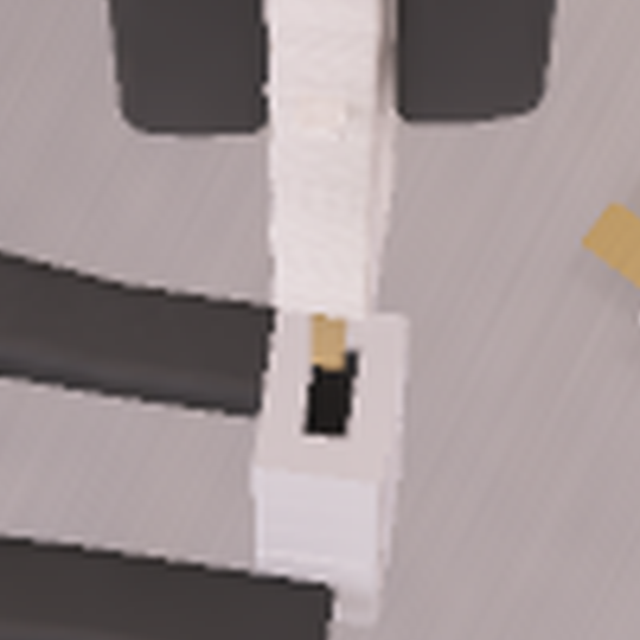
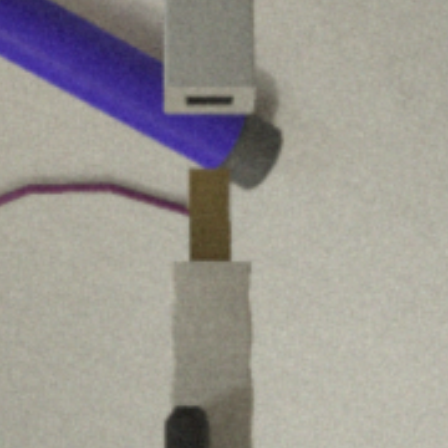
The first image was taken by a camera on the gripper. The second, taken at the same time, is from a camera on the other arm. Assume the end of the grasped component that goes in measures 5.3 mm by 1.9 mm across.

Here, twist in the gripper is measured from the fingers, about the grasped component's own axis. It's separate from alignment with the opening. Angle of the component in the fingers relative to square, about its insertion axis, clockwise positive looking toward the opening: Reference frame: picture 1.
+11°
